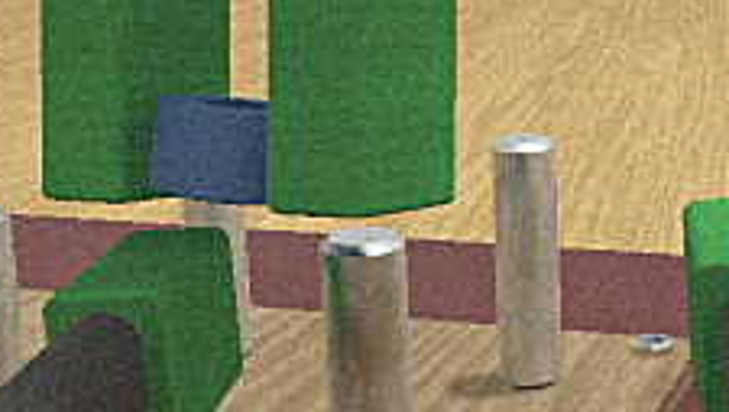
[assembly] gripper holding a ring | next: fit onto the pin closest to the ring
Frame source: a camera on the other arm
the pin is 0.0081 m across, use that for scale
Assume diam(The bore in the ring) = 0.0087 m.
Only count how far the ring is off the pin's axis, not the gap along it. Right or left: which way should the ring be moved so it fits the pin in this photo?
right
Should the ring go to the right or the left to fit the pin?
It should go to the right.
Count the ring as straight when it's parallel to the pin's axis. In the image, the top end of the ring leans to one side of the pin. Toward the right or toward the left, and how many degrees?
Toward the right, 9°
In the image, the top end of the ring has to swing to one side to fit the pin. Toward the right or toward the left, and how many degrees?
Toward the left, 9°
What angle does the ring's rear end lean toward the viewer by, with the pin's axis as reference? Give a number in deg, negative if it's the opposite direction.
-6
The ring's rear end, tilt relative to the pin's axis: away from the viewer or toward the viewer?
Away
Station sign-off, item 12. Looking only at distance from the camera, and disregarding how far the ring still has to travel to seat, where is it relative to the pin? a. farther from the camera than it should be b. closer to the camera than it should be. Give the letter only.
b
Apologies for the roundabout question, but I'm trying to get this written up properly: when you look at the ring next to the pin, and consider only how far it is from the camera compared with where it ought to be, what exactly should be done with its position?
Move it farther from the camera
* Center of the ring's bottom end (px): (238, 192)
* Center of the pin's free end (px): (361, 235)
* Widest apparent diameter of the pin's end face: 67 px
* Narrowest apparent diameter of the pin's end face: 17 px
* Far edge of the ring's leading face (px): (239, 181)
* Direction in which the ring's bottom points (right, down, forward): [-0.12, 0.99, 0.05]
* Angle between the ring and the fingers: 6°
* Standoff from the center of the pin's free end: 6.0 mm
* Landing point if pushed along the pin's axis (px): (243, 257)
